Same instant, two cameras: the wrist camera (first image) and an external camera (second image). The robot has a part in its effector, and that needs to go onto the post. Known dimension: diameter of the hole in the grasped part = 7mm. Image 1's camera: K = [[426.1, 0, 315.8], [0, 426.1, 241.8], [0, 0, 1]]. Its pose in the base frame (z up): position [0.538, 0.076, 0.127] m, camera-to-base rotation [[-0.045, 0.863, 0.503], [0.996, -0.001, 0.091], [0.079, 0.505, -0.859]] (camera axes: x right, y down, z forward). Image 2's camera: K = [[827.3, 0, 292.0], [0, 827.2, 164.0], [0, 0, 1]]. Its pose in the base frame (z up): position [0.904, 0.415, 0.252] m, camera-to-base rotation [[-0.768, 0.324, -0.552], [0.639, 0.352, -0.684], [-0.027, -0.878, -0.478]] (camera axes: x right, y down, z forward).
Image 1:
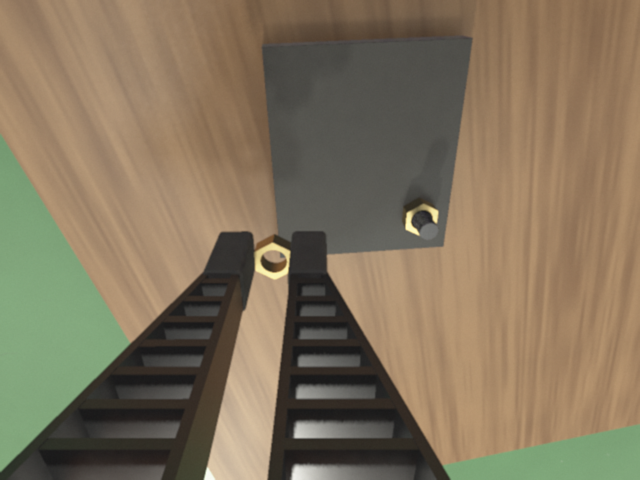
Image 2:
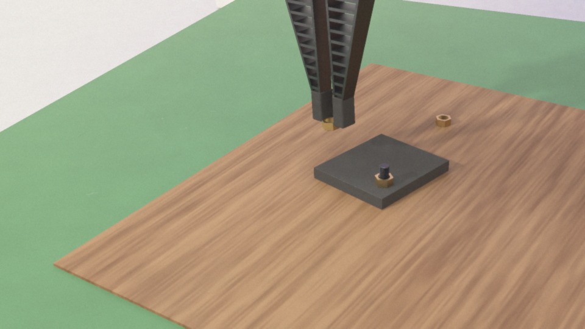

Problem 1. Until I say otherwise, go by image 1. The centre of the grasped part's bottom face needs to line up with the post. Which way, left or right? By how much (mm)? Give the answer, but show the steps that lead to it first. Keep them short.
Leading end at [275, 251], post at [429, 231]
Gap along the axis ≈ 8.7 mm
Pushed straight on, it lands at [275, 235]
Its miss has a component of 147.6 px left
Scale that way ≈ 3.47 px/mm
Offset = 147.6 / 3.47 = 42.5 mm
So: right, 42.5 mm
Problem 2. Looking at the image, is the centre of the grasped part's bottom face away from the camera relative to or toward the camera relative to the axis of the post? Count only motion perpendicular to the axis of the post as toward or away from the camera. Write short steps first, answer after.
Image 1: leading end at [275, 251], post at [429, 231]
Image 2: leading end at [331, 127], post at [384, 165]
Let g be the gap along the axis, d the offset away from image 1's camera, and s the offset to the right in image 1
s ≈ -42.5 mm
In image 1 it looks -16.5 mm out along the axis: 0.57 g + 0.79 d + 0.24 s = -16.5
In image 2 it looks 22.1 mm out along the axis: 0.88 g - 0.44 d - 0.19 s = 22.1
Solving: g = 8.8 mm, d = -14.3 mm
So: toward
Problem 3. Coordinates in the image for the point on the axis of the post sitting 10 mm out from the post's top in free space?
[440, 249]
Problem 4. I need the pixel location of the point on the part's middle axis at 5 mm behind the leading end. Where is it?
[273, 261]
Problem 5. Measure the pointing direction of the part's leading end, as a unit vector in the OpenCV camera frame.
[0.00, -0.49, 0.87]
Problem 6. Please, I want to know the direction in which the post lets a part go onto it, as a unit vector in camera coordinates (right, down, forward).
[-0.08, -0.51, 0.86]
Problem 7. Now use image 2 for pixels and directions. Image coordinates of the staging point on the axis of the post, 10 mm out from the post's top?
[384, 150]
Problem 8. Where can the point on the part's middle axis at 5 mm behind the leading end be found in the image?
[330, 120]
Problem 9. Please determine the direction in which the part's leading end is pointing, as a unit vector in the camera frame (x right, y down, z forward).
[0.07, 0.91, 0.41]
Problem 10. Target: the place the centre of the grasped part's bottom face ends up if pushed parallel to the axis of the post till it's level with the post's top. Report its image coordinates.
[331, 140]
